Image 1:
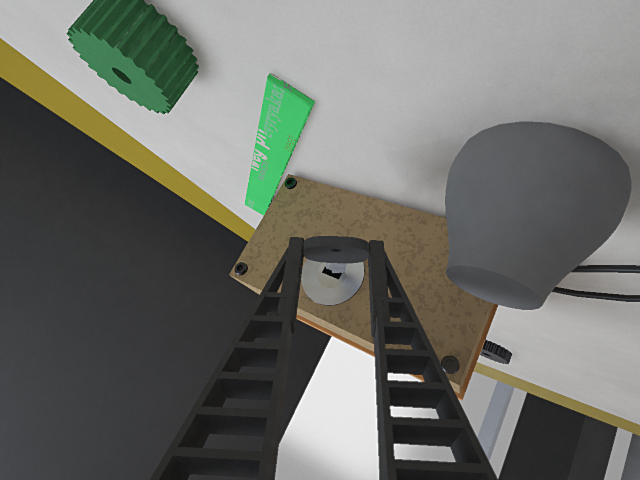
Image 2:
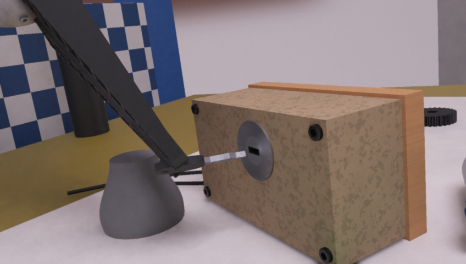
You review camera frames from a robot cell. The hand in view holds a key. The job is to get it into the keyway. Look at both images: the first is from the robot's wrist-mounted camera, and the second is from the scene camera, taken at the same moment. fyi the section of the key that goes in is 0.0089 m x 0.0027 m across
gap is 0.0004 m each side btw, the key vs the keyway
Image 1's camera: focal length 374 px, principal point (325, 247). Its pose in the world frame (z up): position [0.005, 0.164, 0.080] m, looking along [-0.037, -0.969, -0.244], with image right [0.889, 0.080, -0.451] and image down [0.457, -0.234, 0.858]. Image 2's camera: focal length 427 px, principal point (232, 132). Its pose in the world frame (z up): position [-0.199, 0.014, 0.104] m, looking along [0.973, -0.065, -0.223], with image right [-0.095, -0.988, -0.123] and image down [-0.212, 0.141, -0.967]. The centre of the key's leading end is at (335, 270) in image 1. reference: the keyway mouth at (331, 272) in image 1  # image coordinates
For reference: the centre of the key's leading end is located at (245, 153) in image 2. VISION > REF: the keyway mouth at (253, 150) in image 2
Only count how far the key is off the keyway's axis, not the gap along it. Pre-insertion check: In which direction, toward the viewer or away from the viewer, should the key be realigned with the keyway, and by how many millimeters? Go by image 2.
Toward the viewer, 3 mm
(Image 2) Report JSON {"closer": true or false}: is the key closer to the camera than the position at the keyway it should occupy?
{"closer": false}
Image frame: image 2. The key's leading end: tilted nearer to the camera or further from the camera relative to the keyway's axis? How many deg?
Nearer, 19°
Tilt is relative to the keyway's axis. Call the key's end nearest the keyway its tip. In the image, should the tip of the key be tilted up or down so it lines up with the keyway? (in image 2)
up
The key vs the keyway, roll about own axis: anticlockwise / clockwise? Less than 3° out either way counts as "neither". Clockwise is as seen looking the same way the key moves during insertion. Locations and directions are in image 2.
Anticlockwise
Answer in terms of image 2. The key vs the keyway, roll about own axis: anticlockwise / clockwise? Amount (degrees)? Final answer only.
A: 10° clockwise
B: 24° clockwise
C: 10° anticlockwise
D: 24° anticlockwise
D
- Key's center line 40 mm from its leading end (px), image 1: (336, 245)
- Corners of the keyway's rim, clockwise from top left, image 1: (324, 266), (342, 273), (338, 279), (321, 272)
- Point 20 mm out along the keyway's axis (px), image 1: (317, 256)
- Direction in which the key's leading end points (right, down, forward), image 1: [0.02, 0.28, 0.96]
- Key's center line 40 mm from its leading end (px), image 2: (165, 167)
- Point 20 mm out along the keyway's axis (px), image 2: (219, 161)
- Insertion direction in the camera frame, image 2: [0.85, -0.22, 0.48]
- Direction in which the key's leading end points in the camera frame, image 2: [0.97, -0.16, 0.17]
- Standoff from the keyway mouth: 4 mm
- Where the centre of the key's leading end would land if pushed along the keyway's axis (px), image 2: (251, 152)
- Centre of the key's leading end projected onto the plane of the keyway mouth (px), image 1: (337, 272)
